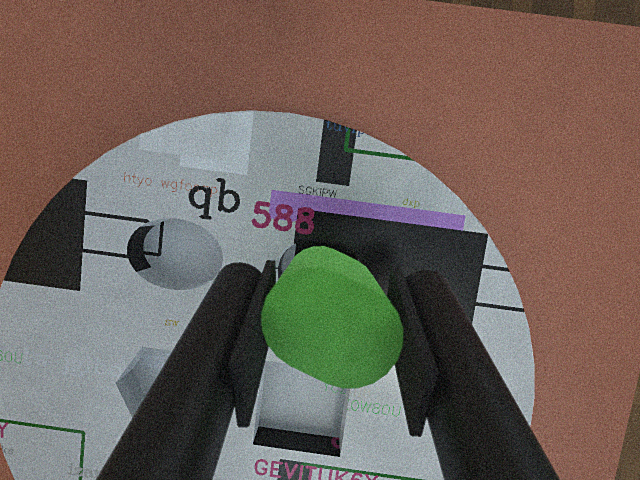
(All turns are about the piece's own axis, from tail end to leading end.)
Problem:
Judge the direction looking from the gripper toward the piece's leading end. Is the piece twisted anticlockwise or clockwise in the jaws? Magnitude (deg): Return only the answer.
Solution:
24° clockwise

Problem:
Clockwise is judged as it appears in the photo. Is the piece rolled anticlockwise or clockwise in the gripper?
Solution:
clockwise

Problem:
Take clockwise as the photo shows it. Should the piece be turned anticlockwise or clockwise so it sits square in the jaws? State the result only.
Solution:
anticlockwise

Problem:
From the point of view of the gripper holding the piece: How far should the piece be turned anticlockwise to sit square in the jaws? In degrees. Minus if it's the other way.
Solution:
24
